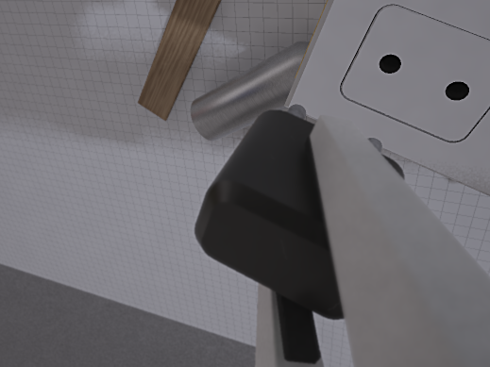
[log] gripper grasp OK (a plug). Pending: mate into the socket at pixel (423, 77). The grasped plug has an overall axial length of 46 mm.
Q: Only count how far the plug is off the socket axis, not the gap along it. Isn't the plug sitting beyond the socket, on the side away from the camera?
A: Yes
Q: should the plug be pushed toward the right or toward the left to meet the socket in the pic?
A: toward the right
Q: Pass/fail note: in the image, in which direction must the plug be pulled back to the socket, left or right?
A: Right
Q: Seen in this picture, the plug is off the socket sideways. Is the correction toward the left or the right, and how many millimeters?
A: Toward the right, 17 mm
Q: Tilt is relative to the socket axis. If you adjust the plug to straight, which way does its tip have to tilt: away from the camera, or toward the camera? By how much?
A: Toward the camera, 2 degrees
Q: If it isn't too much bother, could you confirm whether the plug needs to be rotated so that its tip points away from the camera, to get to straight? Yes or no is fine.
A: No
